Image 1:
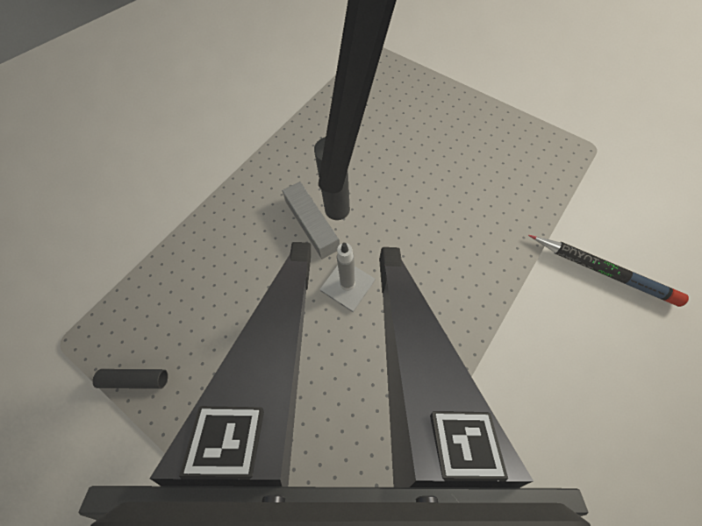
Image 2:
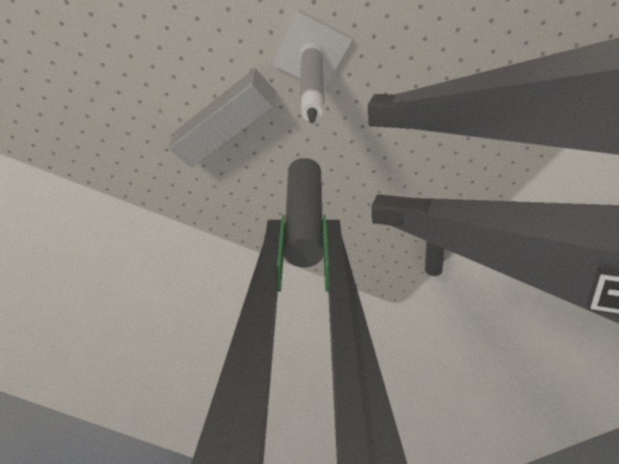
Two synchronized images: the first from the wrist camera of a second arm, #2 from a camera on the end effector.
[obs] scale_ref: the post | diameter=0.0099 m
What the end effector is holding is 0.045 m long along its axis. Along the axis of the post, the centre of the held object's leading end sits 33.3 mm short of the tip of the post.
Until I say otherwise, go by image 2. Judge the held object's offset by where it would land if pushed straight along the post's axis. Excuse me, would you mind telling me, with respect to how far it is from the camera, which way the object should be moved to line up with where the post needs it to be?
Nearer the camera

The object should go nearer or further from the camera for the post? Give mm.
Nearer, 2.6 mm.

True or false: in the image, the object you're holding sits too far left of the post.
True
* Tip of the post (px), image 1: (344, 244)
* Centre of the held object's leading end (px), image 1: (337, 209)
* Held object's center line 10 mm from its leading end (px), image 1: (336, 198)
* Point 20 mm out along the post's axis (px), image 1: (342, 228)
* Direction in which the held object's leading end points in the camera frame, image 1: [0.02, 0.40, 0.92]
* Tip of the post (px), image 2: (312, 120)
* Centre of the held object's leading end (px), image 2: (304, 171)
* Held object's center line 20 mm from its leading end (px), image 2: (304, 204)
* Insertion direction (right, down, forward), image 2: [0.00, -0.67, 0.74]
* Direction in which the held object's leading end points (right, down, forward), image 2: [0.00, -0.68, 0.74]
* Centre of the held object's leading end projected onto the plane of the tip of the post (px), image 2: (305, 125)
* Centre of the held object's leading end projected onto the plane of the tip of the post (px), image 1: (340, 239)
